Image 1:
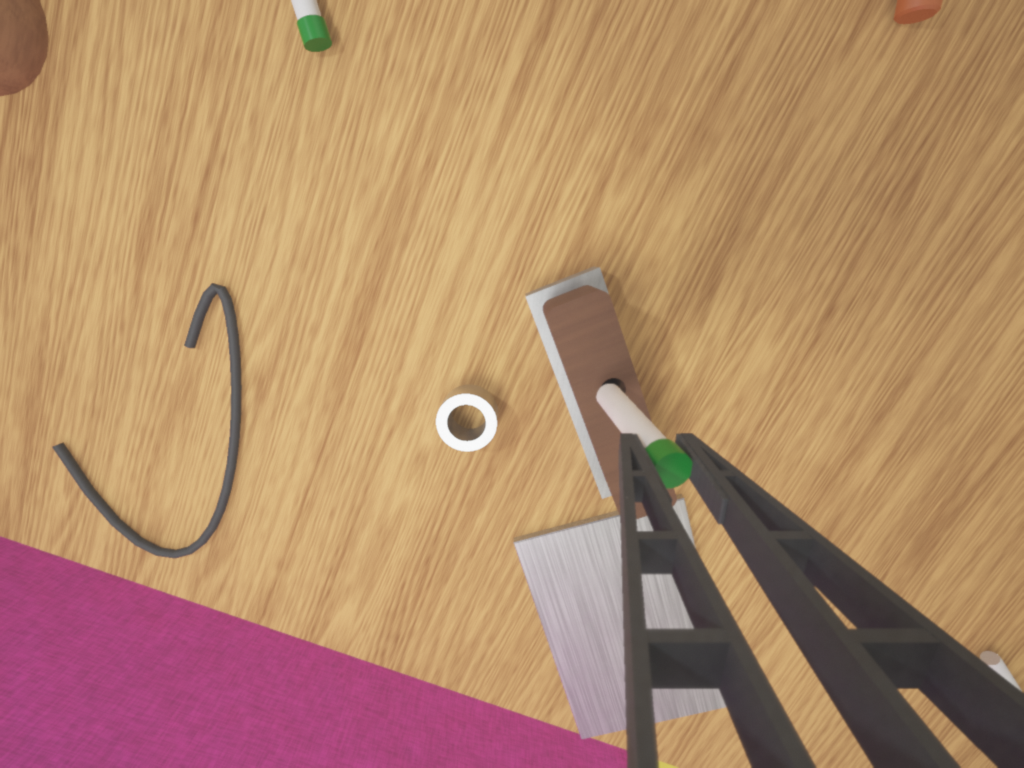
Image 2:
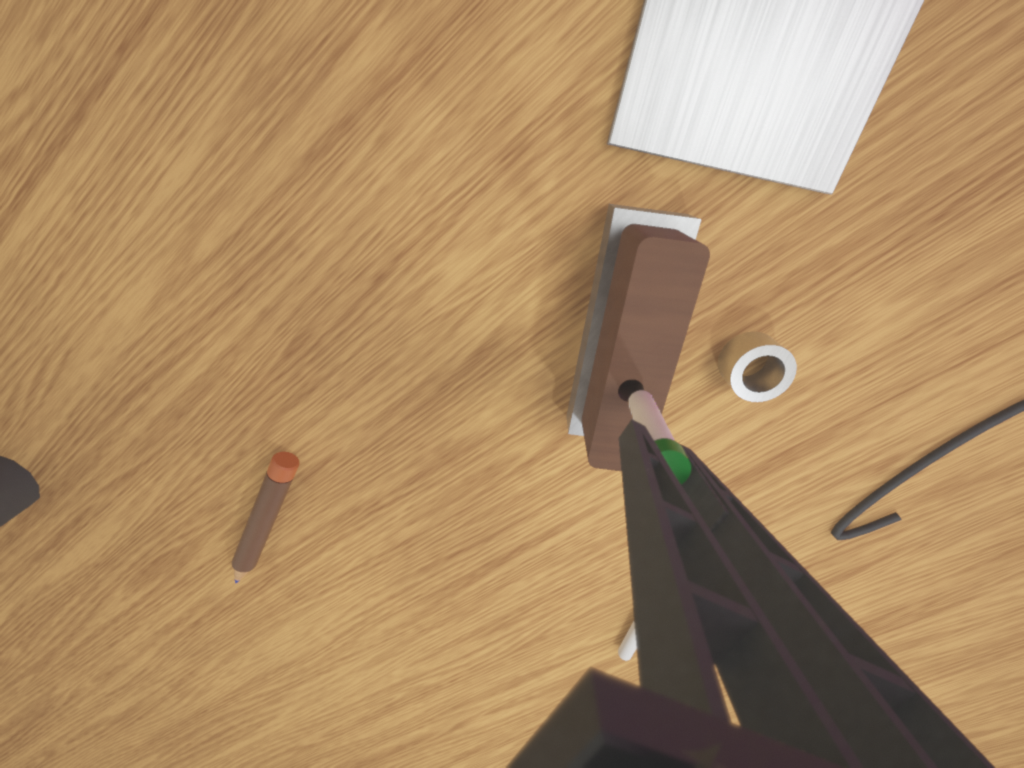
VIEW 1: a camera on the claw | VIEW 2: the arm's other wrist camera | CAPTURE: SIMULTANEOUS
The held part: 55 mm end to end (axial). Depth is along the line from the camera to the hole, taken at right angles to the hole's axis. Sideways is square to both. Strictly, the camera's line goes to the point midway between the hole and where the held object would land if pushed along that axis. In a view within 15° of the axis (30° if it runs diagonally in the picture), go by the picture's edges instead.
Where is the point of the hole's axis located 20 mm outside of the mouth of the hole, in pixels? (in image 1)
(624, 406)

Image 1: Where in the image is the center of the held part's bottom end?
(607, 394)

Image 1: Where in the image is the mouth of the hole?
(613, 390)

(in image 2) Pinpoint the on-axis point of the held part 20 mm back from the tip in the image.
(648, 420)

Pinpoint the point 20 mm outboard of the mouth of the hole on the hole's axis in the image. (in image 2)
(641, 416)

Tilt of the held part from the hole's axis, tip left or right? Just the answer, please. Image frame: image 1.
Left

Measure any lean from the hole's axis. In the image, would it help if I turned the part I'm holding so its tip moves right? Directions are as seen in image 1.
Yes

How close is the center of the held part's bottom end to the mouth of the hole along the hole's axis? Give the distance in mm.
5.8 mm

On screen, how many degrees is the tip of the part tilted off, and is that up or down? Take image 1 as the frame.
6°, up

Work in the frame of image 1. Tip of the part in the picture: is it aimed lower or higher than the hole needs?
higher

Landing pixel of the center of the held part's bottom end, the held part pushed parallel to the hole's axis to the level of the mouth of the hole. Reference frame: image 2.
(637, 394)

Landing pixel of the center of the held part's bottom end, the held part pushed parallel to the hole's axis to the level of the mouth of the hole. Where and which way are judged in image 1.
(605, 390)

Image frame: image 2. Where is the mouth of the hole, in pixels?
(630, 390)

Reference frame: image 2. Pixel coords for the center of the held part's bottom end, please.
(640, 401)

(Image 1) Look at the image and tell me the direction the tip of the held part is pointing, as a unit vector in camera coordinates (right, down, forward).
[-0.13, -0.36, 0.92]

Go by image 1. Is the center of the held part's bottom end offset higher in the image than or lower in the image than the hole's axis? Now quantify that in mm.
0.0 mm

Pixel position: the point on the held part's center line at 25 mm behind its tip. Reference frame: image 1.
(632, 422)

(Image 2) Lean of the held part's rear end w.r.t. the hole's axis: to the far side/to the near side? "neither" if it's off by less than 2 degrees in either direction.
Near side

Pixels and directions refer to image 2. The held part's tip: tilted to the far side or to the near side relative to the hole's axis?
Far side

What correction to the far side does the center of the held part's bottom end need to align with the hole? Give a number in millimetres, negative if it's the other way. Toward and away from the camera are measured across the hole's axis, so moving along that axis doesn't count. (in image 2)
-2.6
